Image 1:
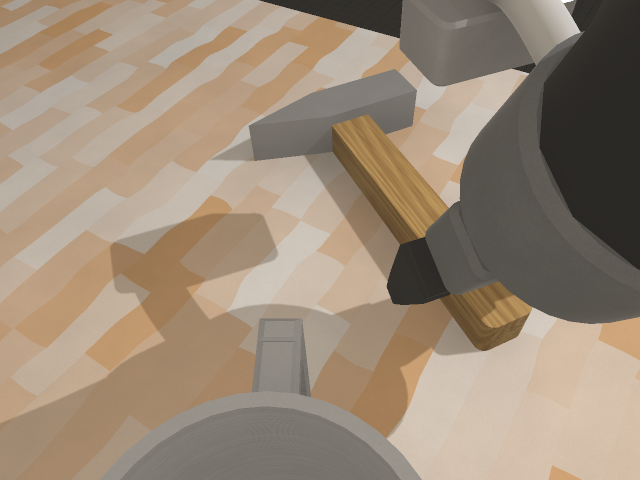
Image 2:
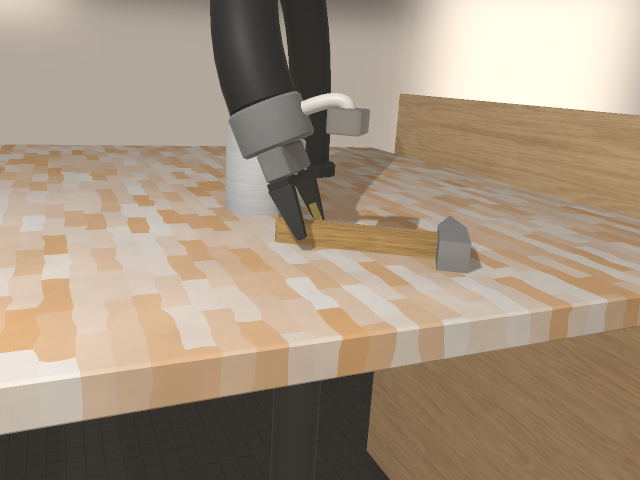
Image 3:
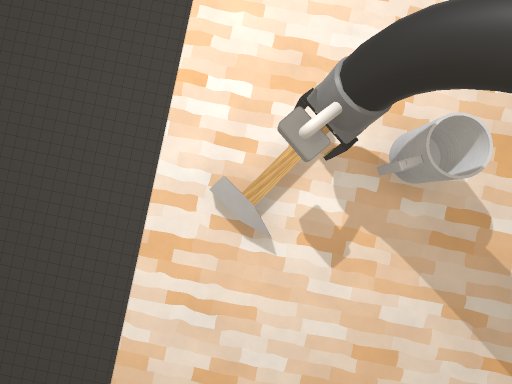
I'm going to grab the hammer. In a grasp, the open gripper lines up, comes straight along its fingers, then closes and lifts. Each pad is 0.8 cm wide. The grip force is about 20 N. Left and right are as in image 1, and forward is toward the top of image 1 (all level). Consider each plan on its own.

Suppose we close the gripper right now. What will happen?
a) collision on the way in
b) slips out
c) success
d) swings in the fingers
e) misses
d

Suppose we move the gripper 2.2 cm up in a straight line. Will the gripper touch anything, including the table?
No.

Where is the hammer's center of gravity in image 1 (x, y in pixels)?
[350, 122]

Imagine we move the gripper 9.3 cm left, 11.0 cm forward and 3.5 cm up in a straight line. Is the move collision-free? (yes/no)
yes
